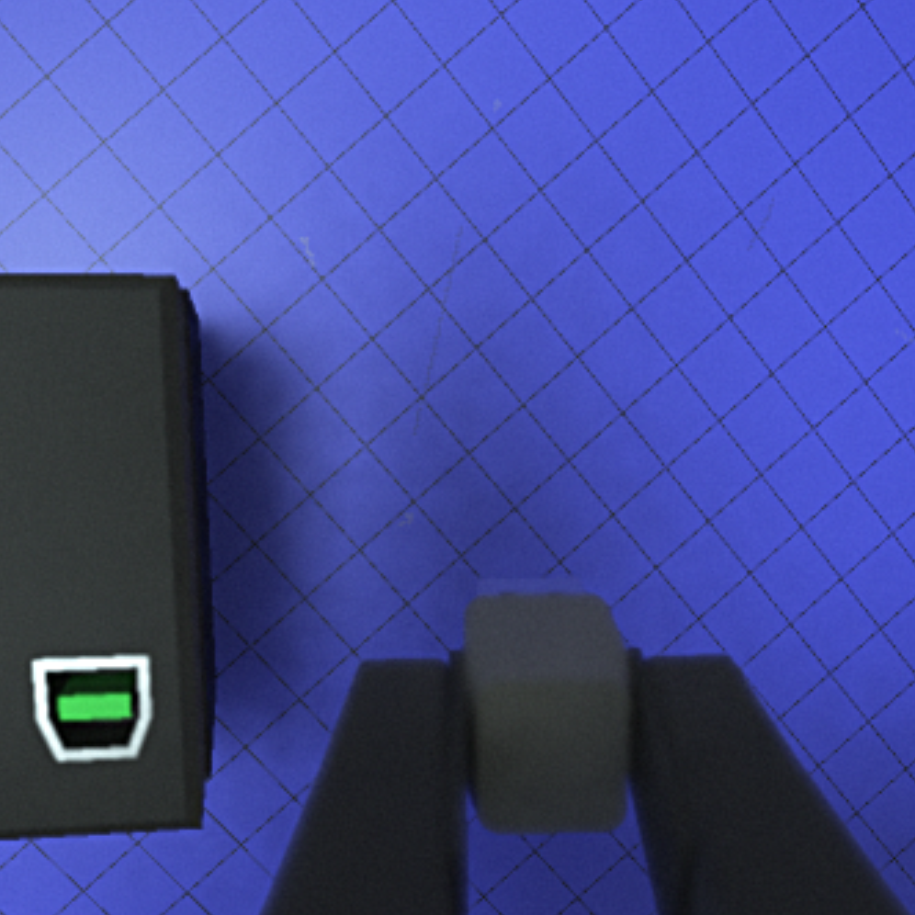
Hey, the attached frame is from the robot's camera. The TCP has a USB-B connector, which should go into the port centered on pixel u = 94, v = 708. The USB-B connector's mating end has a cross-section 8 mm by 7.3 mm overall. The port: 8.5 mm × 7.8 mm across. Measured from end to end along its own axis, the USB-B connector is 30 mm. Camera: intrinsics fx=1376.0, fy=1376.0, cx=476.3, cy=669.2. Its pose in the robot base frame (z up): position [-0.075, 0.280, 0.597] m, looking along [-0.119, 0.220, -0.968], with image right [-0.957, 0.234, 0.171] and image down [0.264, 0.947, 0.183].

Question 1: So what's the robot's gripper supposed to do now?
Tilt the USB-B connector's back end 9 degrees to the right and 7 degrees toward the top of the picture, pivoting on its tip. Shift the USB-B connector 36 mm to the left and 11 mm toward the bottom of the picture. Then guide it straight in.

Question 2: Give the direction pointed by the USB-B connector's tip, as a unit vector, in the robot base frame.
[-0.18, -0.08, -0.98]

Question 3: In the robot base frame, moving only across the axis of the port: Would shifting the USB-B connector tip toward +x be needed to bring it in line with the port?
yes

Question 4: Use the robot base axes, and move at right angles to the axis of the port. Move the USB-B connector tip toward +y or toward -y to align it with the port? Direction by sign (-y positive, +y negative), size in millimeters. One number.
-2

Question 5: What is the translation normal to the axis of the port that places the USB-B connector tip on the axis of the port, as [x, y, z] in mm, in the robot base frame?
[37.9, 2.0, 0.0]
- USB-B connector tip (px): (528, 622)
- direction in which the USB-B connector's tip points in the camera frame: [-0.01, -0.30, 0.95]

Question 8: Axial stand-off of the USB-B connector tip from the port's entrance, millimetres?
Unclear from nearly end-on: about 18 to 32 mm. A look from the side would settle it.
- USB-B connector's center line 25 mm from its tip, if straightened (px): (612, 682)
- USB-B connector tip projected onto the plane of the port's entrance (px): (475, 584)
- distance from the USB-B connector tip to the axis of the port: 38 mm
